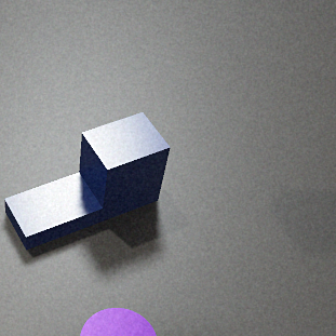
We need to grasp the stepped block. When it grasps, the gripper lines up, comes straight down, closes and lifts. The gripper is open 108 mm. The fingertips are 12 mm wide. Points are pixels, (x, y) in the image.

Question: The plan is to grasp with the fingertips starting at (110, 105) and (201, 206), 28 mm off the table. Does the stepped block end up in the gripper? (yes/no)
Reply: yes
